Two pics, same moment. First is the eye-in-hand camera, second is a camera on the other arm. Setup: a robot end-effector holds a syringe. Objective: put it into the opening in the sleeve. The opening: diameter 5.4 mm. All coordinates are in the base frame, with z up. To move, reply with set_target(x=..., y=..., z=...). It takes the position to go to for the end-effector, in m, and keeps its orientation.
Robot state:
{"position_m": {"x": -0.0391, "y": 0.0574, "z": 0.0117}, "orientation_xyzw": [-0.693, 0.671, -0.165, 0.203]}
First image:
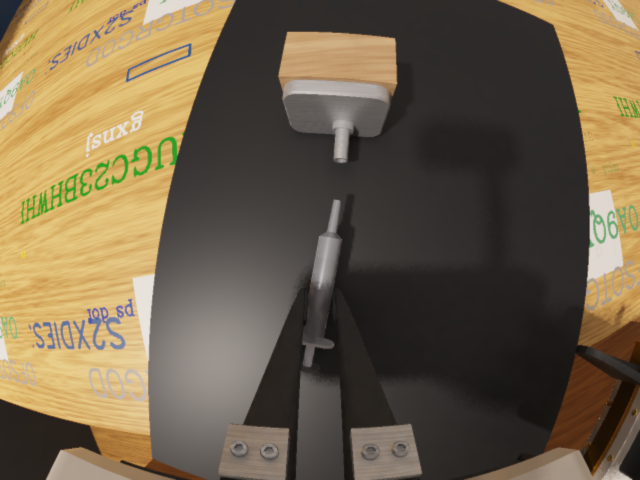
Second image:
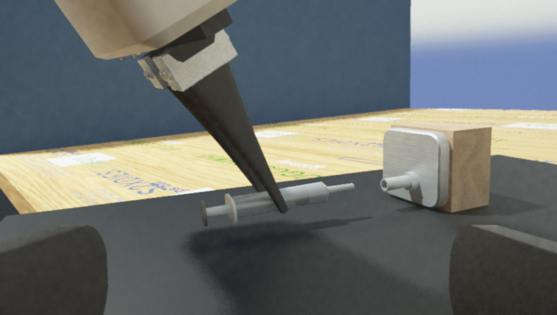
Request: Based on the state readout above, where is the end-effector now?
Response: {"x": -0.0391, "y": 0.0574, "z": 0.0117}
